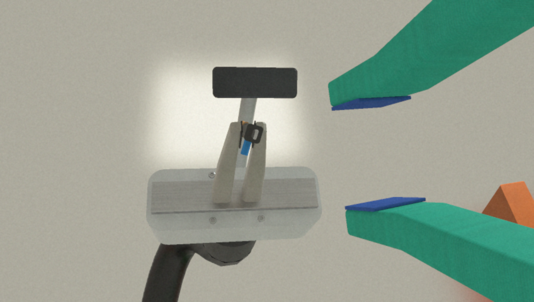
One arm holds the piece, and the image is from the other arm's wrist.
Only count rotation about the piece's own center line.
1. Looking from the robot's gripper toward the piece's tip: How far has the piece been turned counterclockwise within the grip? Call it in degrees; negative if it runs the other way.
16.7
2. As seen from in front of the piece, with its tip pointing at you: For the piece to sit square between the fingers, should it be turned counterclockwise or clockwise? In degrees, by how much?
16.7° counterclockwise
